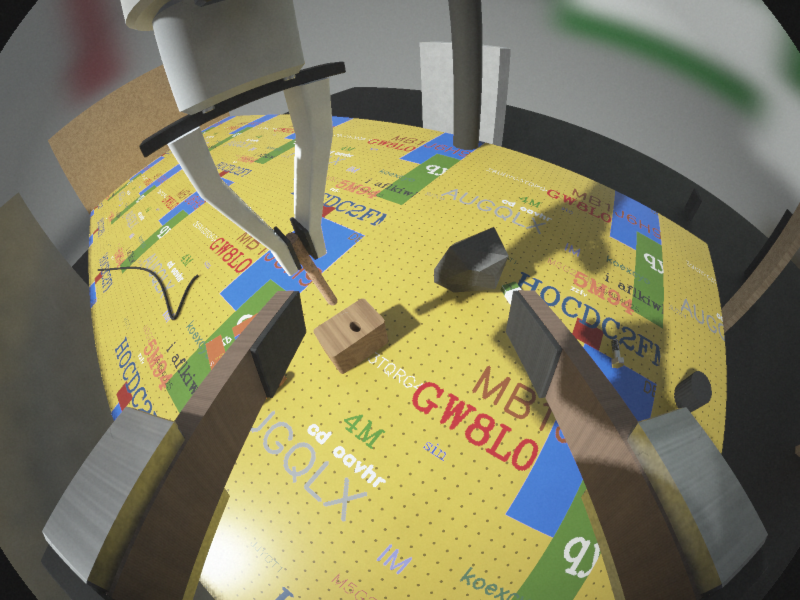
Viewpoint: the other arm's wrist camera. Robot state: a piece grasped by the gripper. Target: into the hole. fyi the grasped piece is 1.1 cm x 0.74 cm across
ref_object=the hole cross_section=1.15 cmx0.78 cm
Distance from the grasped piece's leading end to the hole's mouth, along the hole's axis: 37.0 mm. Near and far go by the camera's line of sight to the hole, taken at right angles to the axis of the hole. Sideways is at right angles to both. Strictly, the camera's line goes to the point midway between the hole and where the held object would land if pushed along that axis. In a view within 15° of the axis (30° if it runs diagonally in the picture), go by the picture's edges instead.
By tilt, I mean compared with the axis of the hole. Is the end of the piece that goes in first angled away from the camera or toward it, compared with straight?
away
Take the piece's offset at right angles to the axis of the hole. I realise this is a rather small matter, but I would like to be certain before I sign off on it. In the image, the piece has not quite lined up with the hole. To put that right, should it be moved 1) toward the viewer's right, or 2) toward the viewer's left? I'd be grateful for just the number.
1
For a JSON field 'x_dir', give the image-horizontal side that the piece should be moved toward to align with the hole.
right
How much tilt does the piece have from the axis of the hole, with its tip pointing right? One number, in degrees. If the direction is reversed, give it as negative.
+8
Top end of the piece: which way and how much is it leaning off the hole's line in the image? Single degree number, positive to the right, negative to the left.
-8°
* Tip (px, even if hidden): (332, 300)
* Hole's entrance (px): (355, 326)
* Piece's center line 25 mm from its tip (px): (318, 280)
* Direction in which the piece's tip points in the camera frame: [0.17, 0.52, 0.84]
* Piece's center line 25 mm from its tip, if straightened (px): (323, 277)
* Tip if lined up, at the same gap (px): (345, 298)
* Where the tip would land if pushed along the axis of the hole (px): (343, 327)
